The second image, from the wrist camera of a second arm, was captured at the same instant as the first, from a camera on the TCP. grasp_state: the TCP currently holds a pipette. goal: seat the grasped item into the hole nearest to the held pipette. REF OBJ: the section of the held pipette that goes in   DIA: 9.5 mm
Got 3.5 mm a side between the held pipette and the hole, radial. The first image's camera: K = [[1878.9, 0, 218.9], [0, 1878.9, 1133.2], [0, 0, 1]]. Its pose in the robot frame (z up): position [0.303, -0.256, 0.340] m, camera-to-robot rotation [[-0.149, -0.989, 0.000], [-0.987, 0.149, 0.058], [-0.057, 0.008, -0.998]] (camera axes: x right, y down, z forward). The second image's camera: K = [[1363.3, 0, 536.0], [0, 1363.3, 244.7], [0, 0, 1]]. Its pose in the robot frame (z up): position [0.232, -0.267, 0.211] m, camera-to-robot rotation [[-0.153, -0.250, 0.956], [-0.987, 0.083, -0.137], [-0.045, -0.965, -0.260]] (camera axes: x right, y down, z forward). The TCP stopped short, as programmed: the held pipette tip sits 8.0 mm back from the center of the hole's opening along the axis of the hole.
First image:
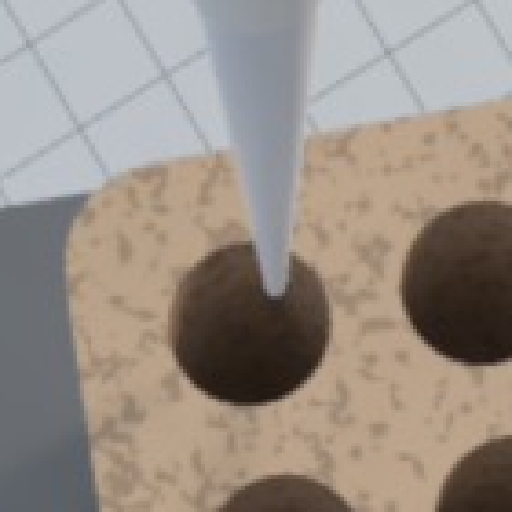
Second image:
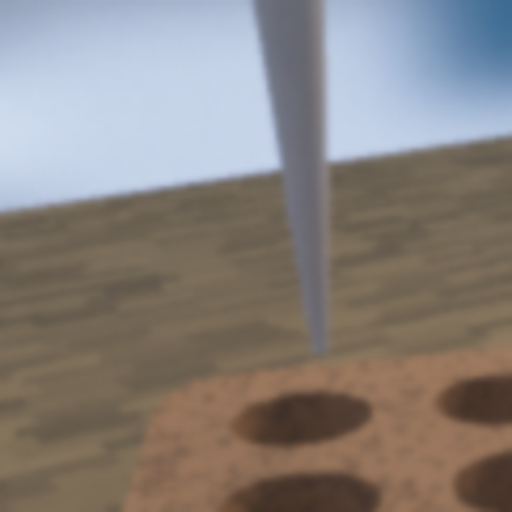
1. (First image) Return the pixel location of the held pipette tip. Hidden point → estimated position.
(275, 286)

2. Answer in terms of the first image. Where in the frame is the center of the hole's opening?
(249, 324)

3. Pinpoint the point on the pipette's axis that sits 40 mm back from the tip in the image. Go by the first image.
(262, 50)

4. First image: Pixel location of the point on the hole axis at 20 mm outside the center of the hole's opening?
(240, 229)

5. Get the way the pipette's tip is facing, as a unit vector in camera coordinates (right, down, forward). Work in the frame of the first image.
[0.05, -0.01, 1.00]

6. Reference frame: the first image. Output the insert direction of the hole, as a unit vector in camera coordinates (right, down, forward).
[0.06, -0.01, 1.00]

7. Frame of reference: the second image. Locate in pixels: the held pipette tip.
(320, 351)

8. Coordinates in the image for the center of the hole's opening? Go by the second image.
(302, 418)

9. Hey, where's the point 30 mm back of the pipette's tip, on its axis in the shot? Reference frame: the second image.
(297, 89)

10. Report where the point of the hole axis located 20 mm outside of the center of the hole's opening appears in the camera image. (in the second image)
(285, 251)

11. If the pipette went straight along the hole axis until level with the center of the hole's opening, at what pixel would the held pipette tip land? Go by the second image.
(326, 416)

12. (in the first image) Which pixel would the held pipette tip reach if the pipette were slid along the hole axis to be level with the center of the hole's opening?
(277, 321)
